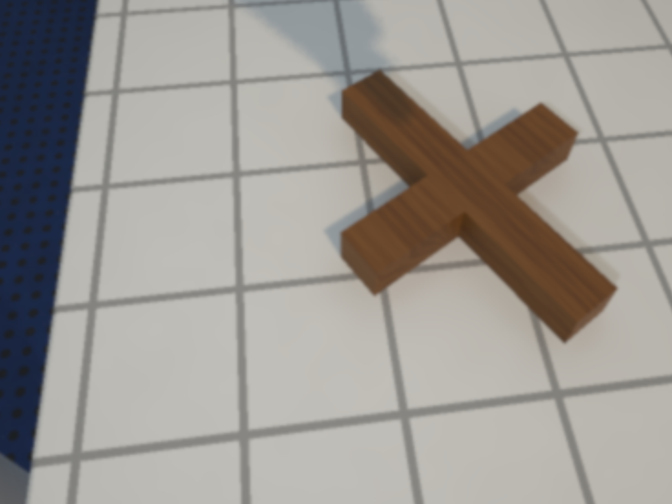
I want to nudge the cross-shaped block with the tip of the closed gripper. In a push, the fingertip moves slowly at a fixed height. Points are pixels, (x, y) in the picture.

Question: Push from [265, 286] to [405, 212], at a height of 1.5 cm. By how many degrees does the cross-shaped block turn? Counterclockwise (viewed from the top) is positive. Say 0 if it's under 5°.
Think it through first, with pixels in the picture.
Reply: In the picture, it goes mostly right.
The center of mass is at [463, 193]. Projected to the push's height, it's at [464, 186].
The push's line passes through the center of mass.
Pushing right, through the center of mass, slides it with almost no turn.
Answer: 0
